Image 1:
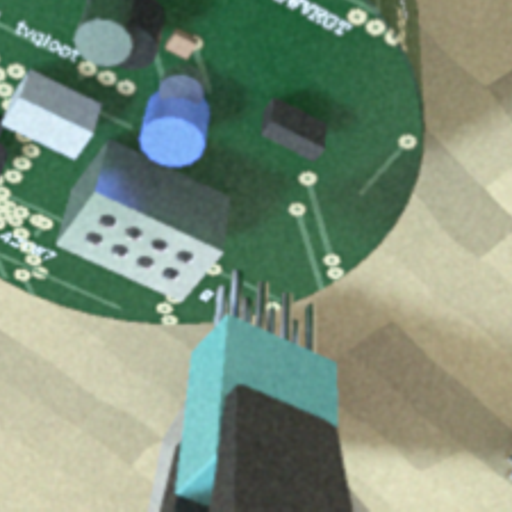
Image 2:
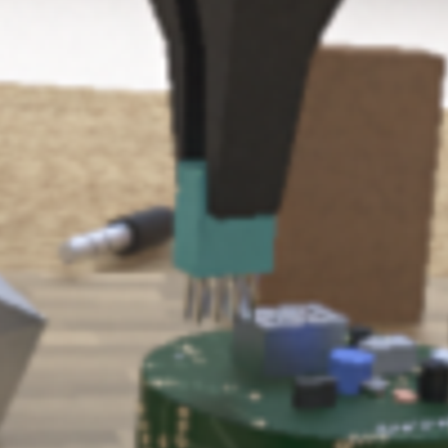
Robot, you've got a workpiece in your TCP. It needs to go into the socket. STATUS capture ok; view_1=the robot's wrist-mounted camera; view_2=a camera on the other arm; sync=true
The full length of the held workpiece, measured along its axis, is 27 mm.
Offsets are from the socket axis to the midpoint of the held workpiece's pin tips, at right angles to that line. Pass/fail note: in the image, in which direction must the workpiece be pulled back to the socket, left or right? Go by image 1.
Left
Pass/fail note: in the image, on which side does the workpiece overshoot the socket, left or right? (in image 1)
Right
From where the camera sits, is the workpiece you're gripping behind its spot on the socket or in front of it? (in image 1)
Behind
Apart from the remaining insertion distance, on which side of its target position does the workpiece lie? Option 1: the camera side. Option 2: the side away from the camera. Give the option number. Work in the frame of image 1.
2
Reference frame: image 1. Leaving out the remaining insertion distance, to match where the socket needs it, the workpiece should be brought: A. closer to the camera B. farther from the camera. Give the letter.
A
